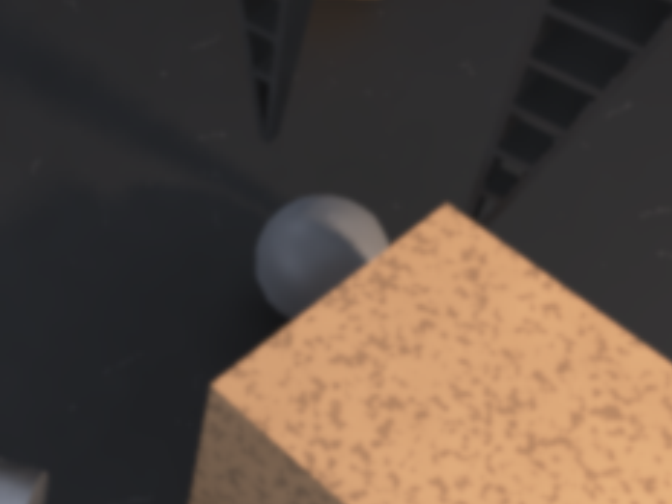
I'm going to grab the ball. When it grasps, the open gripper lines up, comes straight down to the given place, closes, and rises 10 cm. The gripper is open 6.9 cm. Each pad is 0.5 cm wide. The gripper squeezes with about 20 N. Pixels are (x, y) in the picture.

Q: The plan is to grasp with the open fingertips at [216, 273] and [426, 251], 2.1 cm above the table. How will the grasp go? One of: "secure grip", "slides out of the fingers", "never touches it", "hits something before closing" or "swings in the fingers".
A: secure grip
